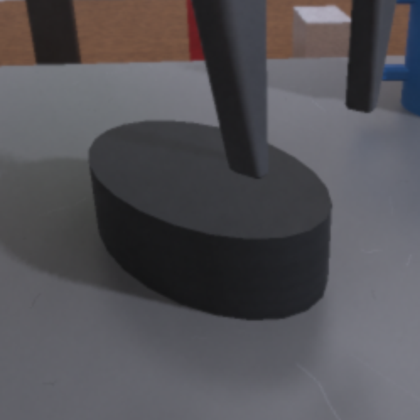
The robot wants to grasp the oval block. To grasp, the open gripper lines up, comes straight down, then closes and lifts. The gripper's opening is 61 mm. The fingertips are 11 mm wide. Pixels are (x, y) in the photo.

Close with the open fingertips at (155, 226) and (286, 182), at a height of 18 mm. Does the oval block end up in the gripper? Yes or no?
No
